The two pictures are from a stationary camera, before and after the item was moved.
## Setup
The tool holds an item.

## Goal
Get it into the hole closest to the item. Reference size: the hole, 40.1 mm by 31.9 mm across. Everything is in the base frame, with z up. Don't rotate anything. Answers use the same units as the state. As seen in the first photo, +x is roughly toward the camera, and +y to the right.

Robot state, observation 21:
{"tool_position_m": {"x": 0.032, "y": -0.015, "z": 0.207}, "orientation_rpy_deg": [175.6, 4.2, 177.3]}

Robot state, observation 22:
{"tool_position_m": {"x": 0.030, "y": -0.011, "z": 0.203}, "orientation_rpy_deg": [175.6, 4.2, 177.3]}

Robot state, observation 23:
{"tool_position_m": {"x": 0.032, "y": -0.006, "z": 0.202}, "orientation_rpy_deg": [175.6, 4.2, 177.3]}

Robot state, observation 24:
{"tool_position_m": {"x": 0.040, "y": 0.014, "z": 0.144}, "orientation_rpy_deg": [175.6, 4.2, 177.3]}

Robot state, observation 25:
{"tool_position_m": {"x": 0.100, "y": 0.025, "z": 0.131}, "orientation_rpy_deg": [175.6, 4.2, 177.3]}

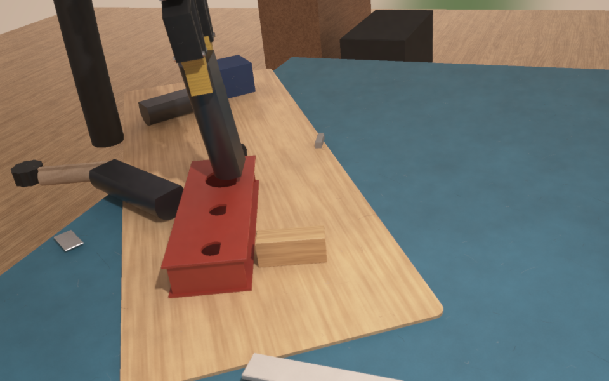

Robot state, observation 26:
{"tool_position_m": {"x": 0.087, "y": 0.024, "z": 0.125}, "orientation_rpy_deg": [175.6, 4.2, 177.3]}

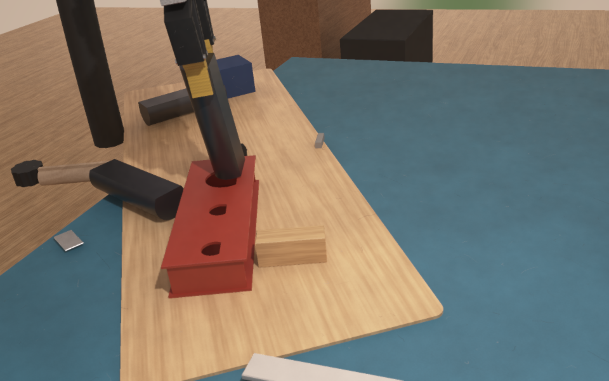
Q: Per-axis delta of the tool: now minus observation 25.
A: {"x": -0.013, "y": -0.001, "z": -0.006}
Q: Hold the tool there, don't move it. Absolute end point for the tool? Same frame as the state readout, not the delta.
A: {"x": 0.087, "y": 0.024, "z": 0.125}
